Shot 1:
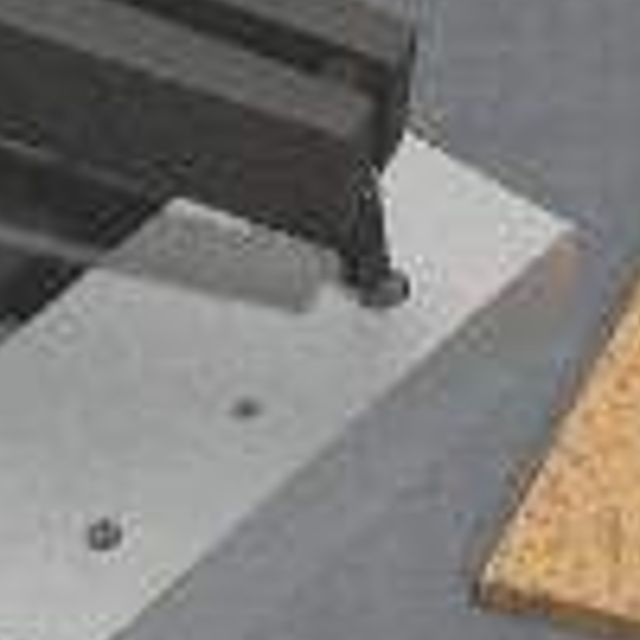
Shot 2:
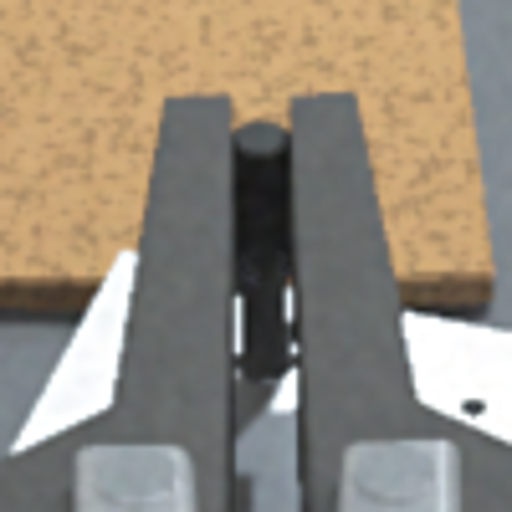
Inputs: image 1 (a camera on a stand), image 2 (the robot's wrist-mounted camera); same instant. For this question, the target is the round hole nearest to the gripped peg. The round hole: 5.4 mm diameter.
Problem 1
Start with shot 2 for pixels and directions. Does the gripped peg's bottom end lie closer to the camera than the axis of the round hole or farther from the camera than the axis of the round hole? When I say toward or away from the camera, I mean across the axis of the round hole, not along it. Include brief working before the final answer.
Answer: Shot 2: bottom at [264, 362], round hole at [264, 361]
Shot 1: bottom at [367, 275], round hole at [382, 289]
Let g be the gap along the axis, d the offset away from shot 2's camera, and s the offset to the right in shot 2
s ≈ 0.0 mm
In shot 2 it looks -0.1 mm out along the axis: 0.66 g + 0.75 d = -0.1
In shot 1 it looks 1.5 mm out along the axis: 0.7 g - 0.35 d - 0.62 s = 1.5
Solving: g = 1.4 mm, d = -1.4 mm
=> Closer
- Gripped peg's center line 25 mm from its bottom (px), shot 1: [341, 86]
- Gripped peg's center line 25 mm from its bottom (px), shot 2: [261, 152]
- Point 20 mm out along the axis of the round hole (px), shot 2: [261, 200]
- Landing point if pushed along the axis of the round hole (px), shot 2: [264, 373]
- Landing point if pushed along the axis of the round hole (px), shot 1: [368, 286]
